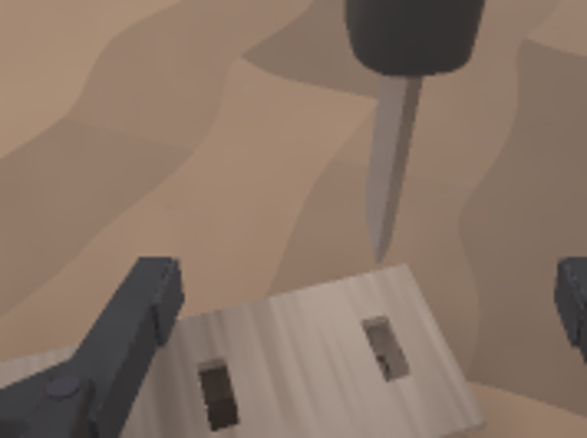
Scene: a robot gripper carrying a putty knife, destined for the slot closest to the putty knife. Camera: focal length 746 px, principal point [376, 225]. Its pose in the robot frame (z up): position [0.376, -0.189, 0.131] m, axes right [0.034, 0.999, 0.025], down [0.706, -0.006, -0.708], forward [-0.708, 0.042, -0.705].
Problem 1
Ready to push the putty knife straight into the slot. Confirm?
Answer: No. Tilt the putty knife's top 4.3° left and 10.3° away from the camera, pivoting on its tip. Turn it 8.6° counterclockwise, as seen from its top. Shift the putty knife 3 mm right and 1 mm away from the camera. Then guide it straight in.
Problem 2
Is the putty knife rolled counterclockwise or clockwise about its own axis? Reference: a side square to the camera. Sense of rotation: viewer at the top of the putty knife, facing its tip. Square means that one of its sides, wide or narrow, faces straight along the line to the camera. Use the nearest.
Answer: Counterclockwise
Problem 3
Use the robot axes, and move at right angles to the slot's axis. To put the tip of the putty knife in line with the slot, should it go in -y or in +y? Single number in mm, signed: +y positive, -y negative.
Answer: 3
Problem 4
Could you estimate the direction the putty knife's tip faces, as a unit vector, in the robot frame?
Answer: [-0.18, -0.06, -0.98]
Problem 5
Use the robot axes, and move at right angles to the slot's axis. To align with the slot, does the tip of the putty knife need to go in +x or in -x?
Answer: -x
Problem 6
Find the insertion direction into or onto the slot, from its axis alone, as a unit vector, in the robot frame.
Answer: [0.00, 0.00, -1.00]
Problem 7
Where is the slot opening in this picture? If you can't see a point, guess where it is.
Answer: [385, 346]
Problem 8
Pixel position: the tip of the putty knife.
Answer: [373, 240]
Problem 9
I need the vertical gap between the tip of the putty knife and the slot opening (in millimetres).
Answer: 32
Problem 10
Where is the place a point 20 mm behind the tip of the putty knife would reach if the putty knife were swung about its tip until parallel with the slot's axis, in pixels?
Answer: [376, 148]
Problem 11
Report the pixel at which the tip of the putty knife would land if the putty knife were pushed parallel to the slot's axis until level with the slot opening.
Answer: [370, 352]
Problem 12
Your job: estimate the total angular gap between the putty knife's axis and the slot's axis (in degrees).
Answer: 11.2
